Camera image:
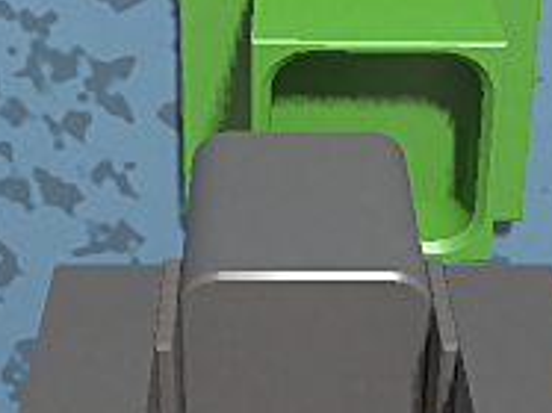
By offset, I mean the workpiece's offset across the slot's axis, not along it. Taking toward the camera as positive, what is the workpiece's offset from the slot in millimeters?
-3.2 mm

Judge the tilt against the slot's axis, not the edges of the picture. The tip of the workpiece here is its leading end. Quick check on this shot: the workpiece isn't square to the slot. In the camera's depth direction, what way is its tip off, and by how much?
Toward the camera, 3°

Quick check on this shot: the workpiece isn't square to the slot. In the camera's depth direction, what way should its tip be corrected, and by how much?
Away from the camera, 3°

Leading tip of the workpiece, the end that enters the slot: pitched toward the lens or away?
Toward the lens

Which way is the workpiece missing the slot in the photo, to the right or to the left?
It's missing it to the left.

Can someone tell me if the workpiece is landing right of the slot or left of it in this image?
It's landing left of it.

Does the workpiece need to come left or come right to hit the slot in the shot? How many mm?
Right, 10.5 mm
